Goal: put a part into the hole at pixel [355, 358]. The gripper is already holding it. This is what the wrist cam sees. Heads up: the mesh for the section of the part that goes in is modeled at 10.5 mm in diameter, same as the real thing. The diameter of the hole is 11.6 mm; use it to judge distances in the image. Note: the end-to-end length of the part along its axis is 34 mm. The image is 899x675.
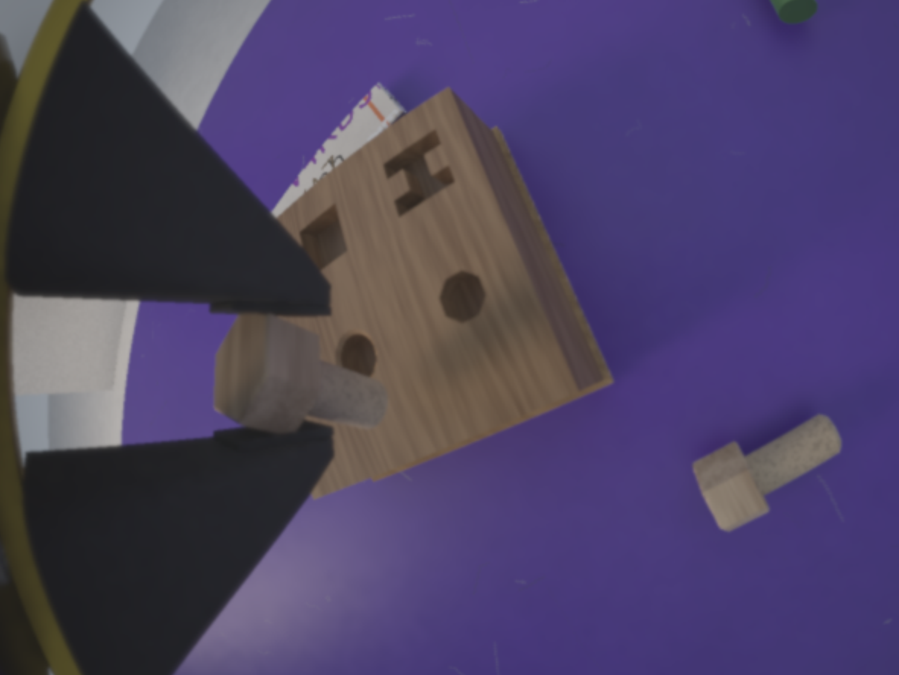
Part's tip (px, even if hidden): (373, 405)
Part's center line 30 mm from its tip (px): (255, 369)
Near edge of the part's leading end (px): (387, 403)
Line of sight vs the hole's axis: 41 degrees
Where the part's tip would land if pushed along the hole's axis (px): (394, 401)
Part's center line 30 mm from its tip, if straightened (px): (261, 424)
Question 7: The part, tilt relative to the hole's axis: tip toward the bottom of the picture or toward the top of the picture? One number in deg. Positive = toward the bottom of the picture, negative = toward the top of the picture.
17
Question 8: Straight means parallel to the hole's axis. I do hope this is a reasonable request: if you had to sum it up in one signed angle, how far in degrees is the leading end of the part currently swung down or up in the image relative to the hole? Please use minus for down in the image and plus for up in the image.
-17°
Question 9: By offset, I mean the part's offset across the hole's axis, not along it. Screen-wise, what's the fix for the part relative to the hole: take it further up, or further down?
Take it further up on the screen.
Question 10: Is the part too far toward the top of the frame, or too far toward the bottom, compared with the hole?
Too far toward the bottom
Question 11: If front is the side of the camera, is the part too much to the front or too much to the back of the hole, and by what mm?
Too much to the front, 10.5 mm.
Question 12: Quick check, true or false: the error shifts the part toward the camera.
True
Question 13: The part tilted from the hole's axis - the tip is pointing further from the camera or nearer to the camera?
Nearer
